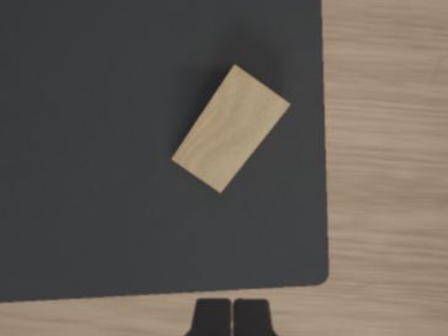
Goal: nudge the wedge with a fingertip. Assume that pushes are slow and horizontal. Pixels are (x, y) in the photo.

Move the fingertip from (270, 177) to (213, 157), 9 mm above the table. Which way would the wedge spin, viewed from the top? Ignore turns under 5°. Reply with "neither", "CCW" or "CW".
CW
